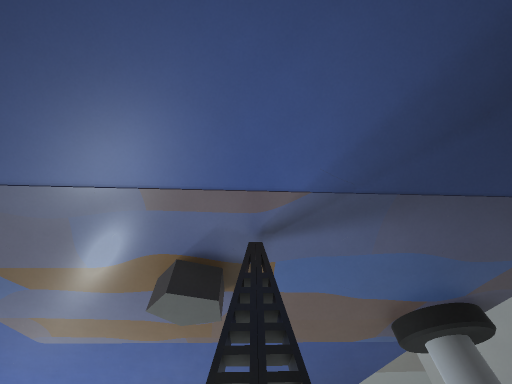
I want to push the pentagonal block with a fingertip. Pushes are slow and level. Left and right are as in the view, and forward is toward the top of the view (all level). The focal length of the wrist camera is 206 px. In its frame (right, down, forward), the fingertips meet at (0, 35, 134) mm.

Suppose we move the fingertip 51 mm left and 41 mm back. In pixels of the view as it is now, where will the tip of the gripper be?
(188, 279)

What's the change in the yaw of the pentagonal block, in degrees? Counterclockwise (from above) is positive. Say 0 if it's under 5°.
21
